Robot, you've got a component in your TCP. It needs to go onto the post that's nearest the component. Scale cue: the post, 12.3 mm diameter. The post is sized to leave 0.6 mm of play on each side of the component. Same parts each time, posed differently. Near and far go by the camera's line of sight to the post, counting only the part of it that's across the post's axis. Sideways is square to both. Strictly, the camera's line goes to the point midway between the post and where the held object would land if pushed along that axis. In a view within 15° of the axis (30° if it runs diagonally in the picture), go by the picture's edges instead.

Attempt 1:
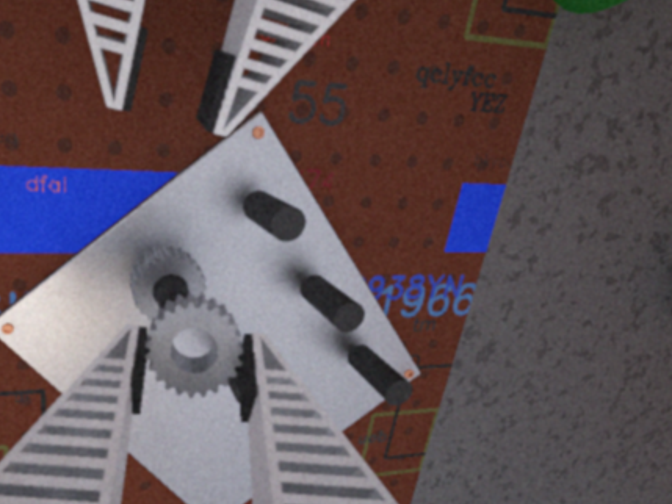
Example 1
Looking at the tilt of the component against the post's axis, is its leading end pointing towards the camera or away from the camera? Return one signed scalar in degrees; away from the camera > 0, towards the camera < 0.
16
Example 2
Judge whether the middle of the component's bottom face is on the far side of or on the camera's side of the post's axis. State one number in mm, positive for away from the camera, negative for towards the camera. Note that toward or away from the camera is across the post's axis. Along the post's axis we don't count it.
4
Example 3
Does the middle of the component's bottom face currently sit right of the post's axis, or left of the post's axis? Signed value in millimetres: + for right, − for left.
1

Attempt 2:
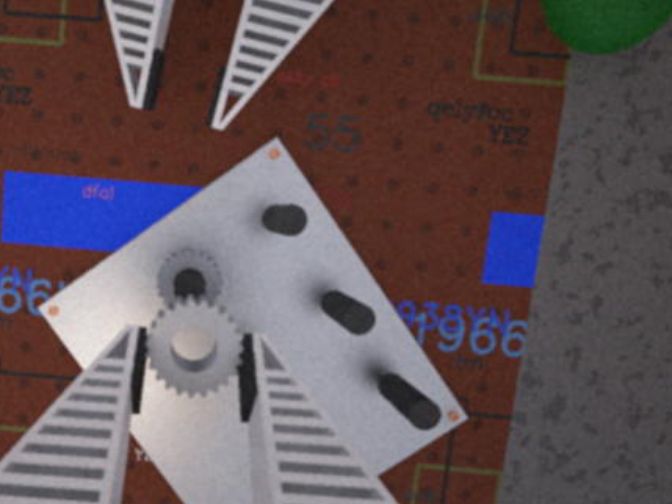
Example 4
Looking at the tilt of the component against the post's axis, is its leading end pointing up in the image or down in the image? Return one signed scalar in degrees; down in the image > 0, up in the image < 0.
4
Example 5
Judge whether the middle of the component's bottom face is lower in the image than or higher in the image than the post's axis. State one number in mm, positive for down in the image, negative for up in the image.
9
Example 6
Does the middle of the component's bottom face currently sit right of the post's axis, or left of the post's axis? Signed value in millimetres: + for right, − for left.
1
